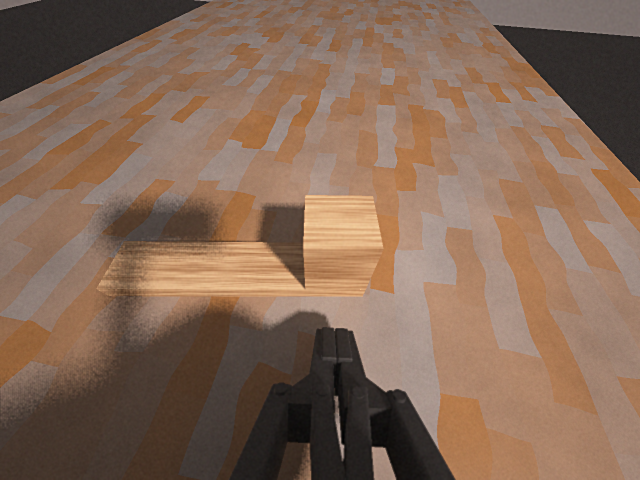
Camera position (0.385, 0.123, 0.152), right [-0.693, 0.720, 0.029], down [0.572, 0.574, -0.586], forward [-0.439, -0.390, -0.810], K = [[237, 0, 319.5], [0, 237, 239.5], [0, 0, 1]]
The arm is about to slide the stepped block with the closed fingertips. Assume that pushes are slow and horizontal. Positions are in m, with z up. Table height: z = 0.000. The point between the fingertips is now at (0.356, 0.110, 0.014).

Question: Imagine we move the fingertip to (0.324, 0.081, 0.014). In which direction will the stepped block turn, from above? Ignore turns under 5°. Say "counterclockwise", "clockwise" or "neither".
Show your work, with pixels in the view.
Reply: The push goes from (333, 344) to (333, 273).
In the view, it goes mostly up.
The center of mass is at (284, 257). Projected to the push's height, it's at (285, 262).
The push's line passes right of the center of mass.
Pushing up, right of the center of mass, turns it counterclockwise.
Answer: counterclockwise
